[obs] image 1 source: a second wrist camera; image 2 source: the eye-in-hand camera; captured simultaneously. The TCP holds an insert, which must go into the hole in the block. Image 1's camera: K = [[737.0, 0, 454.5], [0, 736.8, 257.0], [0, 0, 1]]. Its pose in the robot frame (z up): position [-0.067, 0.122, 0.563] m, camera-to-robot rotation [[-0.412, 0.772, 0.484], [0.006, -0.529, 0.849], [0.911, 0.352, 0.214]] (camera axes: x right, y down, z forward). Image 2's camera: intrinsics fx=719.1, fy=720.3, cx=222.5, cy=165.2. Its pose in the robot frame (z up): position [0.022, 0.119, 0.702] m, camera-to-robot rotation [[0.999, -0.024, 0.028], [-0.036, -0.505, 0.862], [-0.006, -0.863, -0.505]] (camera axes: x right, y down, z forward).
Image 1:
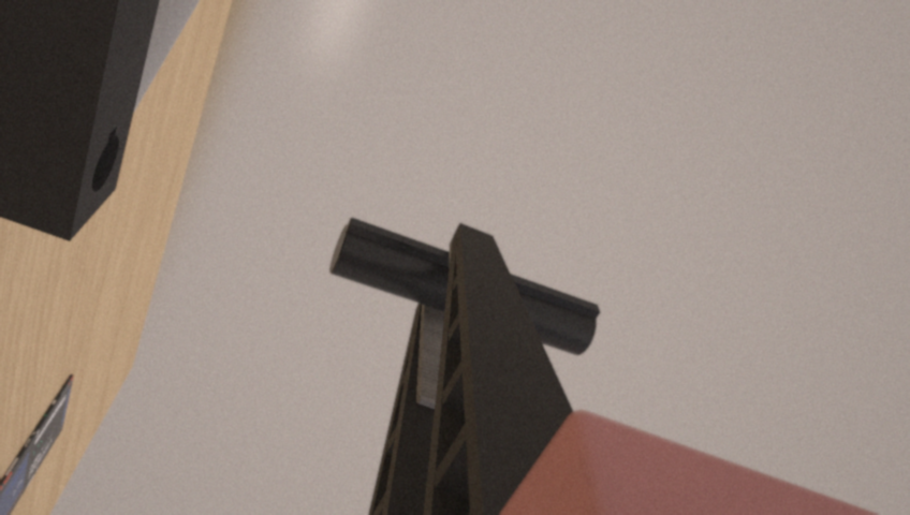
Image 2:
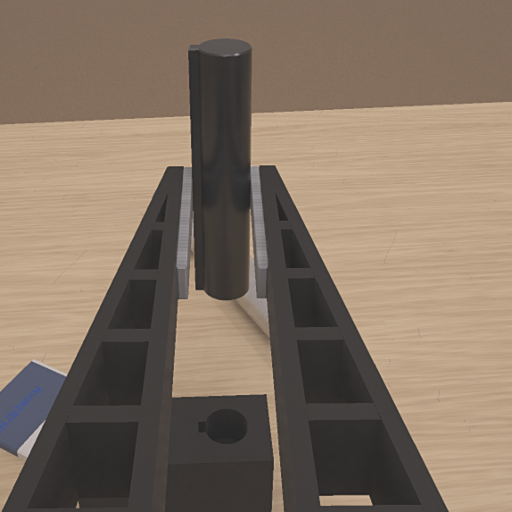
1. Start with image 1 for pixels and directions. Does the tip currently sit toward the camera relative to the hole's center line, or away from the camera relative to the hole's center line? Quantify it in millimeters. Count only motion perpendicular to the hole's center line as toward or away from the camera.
away, 1.2 mm
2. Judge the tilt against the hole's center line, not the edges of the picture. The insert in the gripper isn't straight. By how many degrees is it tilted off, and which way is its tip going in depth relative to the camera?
3°, tip toward the camera
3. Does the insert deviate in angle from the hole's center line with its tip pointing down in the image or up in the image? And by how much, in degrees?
down, 2°
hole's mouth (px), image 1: x=105, y=163
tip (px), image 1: x=337, y=248
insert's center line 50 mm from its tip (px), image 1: x=523, y=312
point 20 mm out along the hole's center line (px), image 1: x=195, y=197
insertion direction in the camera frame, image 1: [-0.91, -0.35, -0.21]
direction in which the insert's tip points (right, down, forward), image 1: [-0.91, -0.32, -0.26]
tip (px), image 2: x=226, y=287
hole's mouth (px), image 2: x=226, y=426
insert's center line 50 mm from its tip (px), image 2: x=225, y=117
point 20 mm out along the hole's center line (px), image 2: x=226, y=379
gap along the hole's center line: 54.0 mm
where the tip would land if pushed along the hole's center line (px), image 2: x=226, y=422
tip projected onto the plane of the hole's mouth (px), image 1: x=108, y=162
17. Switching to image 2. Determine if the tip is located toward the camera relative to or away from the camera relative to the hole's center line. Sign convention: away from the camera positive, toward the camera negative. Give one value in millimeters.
1.3
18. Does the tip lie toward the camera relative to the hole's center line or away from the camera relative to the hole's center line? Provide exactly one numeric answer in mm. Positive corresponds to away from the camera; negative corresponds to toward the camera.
1.3
